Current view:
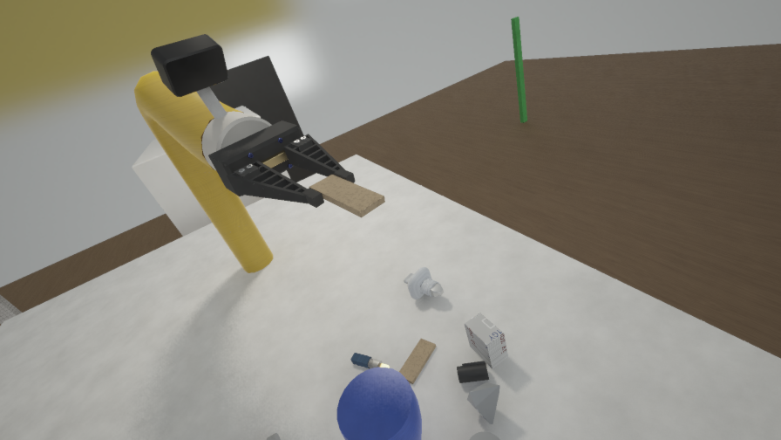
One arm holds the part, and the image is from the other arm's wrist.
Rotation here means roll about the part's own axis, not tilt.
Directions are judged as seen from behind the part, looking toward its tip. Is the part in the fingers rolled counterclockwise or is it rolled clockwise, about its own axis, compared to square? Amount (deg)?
counterclockwise, 4°

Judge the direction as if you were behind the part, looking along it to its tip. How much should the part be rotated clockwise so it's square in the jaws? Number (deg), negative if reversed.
4
